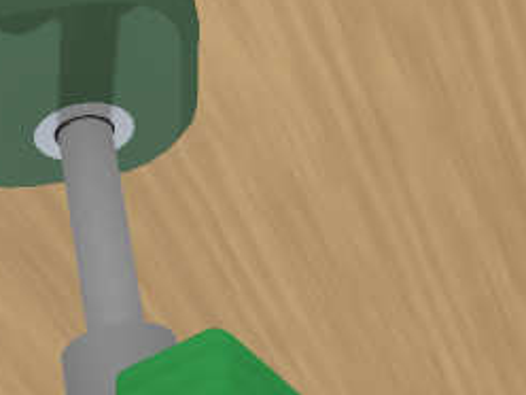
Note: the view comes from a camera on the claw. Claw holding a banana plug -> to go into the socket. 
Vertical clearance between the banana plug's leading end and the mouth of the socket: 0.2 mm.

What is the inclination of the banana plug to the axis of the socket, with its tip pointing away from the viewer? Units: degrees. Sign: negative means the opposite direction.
0

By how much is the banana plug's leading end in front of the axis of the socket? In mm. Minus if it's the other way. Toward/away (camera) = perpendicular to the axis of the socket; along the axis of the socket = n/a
1

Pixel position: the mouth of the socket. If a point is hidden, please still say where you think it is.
[84, 132]

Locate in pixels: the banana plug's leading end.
[84, 127]

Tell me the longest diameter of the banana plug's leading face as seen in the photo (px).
38 px

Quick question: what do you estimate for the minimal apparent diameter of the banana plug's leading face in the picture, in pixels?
21 px

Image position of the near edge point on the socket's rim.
[81, 115]

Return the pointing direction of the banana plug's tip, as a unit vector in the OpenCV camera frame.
[-0.16, -0.74, 0.65]

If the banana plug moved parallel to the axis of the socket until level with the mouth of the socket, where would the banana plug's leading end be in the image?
[84, 126]

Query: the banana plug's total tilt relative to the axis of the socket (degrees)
0 degrees
